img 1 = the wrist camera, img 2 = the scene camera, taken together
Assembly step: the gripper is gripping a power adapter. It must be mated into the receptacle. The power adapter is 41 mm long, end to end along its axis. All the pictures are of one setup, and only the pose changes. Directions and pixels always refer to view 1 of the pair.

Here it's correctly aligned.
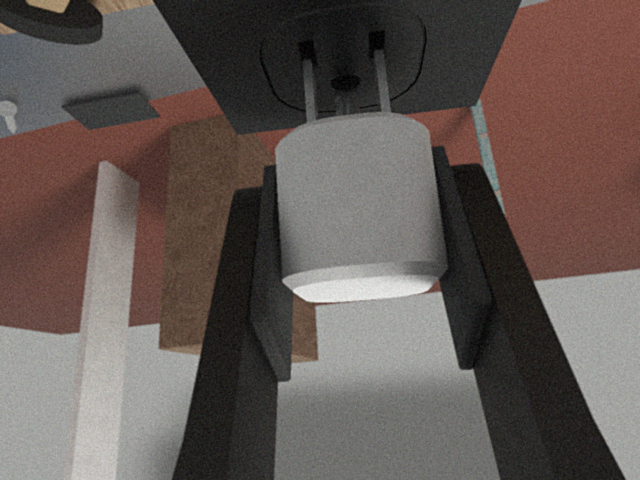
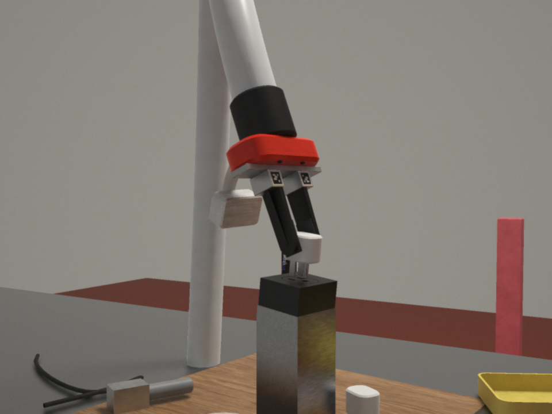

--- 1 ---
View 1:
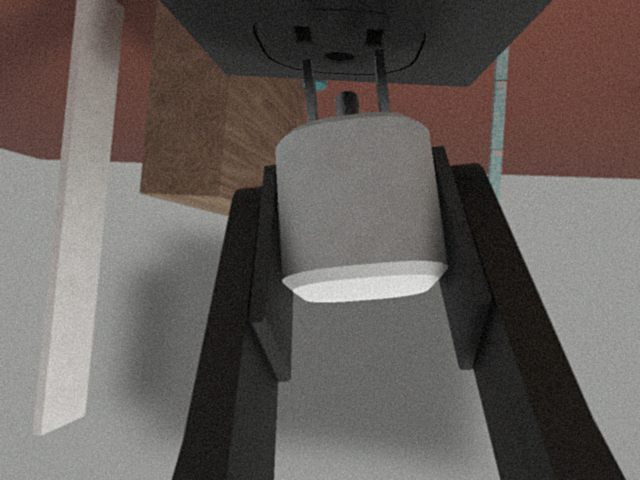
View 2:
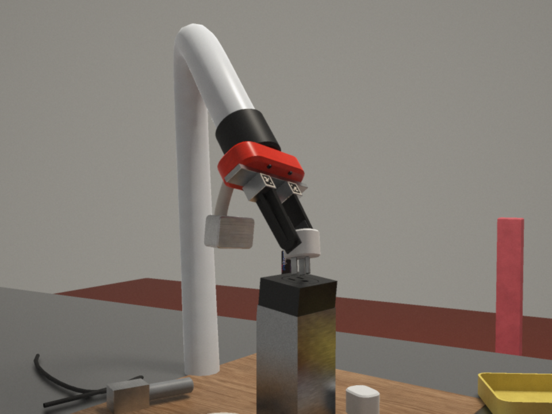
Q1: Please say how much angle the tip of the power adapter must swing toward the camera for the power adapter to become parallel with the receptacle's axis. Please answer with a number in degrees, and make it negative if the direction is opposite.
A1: 17
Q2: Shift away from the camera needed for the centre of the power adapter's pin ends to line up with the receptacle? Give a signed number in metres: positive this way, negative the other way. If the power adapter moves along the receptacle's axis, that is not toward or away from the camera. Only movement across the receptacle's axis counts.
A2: -0.0015
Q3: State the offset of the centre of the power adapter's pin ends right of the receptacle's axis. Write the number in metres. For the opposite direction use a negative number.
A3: 0.0016
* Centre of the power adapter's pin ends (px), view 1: (344, 79)
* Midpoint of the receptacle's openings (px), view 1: (338, 47)
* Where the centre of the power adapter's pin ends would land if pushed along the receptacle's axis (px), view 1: (347, 50)
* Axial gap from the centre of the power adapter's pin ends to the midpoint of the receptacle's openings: 0.0055 m

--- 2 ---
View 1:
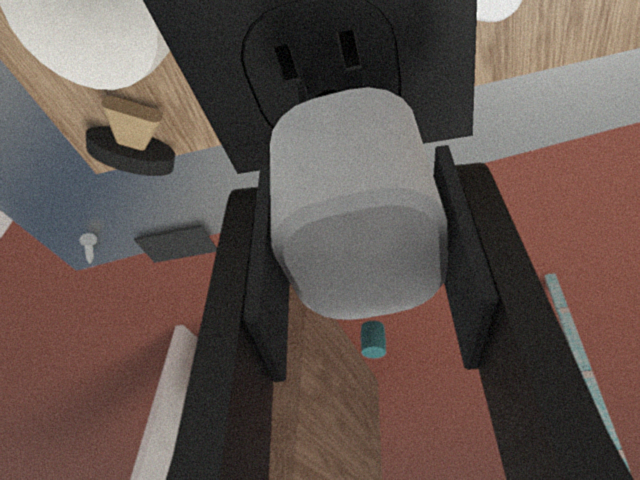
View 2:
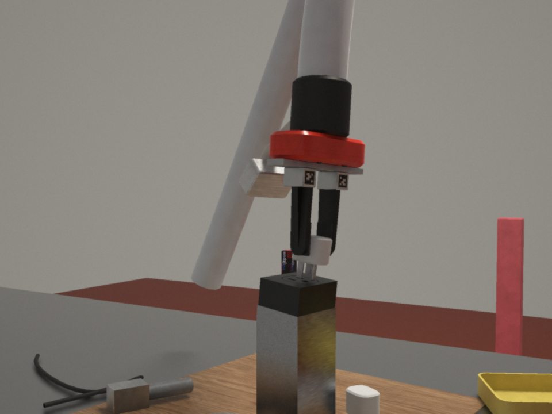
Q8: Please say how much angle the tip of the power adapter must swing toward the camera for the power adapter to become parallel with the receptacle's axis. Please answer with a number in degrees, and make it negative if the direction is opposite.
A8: 1
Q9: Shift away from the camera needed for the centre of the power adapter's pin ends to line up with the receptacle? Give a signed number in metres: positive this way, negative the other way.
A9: -0.0062
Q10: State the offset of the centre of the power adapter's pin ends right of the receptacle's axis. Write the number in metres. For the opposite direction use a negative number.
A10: 0.0036
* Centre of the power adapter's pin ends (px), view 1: (340, 110)
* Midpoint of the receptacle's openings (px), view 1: (323, 79)
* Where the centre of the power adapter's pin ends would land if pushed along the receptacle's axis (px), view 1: (340, 104)
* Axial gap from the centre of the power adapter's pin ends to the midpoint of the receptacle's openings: 0.0019 m
